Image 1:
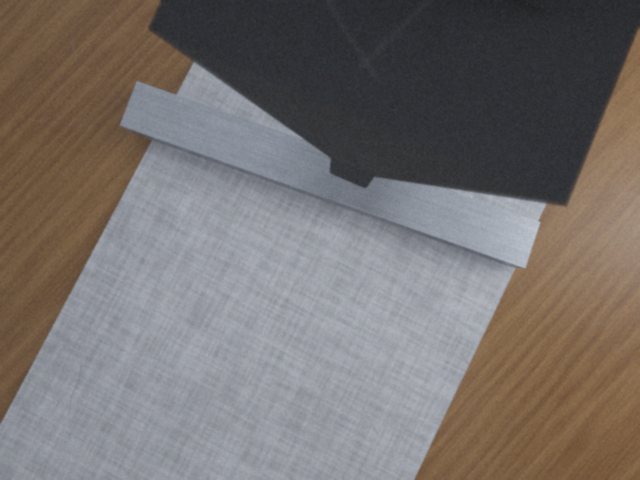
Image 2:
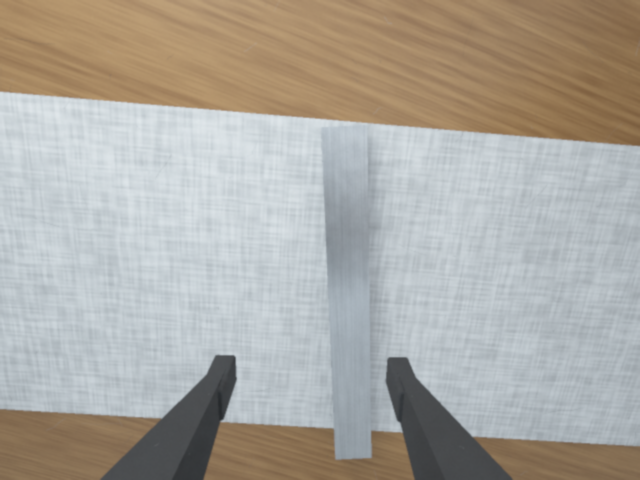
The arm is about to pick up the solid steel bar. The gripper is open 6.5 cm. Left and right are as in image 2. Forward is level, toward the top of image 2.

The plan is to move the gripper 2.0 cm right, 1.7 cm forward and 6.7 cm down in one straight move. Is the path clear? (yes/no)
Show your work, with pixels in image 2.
Path of the gripper's tip: [311, 369] to [346, 277]
Height above the table: 9.2 cm to 2.6 cm
Nothing is in the way.
Answer: yes

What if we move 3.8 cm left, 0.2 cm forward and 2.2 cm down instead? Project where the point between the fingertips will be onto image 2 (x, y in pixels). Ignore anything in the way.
[235, 339]

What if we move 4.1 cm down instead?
[312, 323]

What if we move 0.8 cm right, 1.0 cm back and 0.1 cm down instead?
[330, 387]

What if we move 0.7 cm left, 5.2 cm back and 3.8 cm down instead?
[299, 408]
